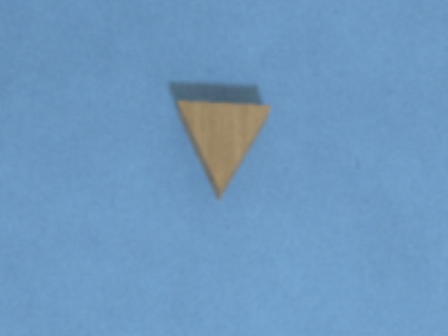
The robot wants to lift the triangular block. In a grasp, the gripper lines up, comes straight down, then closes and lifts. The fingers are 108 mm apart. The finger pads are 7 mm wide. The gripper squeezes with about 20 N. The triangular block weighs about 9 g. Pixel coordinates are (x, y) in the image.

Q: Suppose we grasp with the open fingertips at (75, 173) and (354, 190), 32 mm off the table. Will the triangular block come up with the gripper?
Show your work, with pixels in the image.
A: Way in: clear.
Between the pads: nothing. They close 9 mm short of it.
Answer: No
